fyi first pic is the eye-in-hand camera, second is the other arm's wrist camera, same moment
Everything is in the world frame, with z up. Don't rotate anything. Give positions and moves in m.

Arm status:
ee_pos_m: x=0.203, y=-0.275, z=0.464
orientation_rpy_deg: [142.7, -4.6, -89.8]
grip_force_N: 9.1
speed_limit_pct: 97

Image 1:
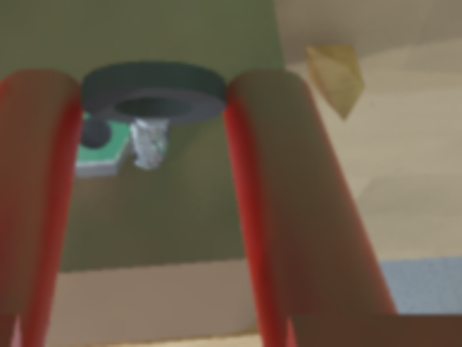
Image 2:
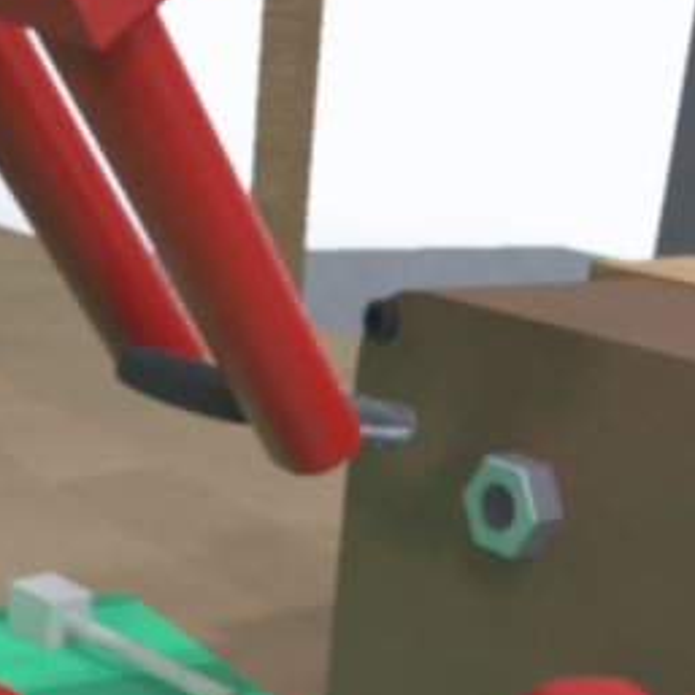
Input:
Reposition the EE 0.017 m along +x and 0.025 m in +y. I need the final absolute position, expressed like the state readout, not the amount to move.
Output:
x=0.220, y=-0.250, z=0.464
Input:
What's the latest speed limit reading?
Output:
97%
